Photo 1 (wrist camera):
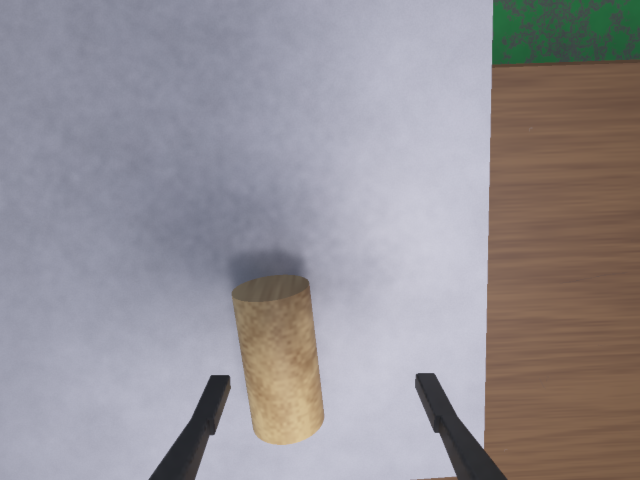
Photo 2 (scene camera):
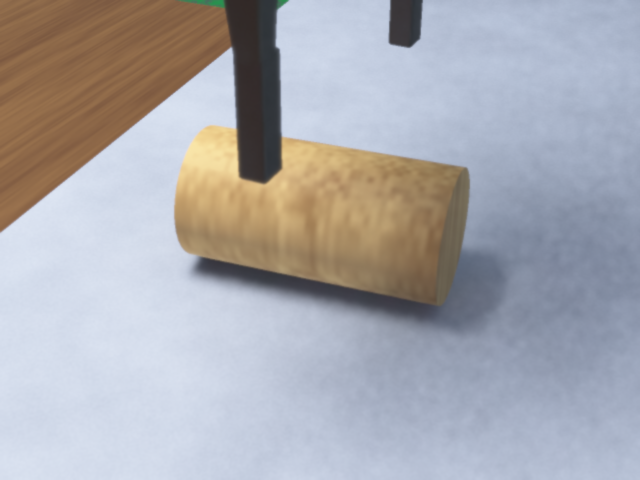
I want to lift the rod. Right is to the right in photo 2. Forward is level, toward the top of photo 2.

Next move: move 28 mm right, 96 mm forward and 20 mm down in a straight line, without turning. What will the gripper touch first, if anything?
Nothing
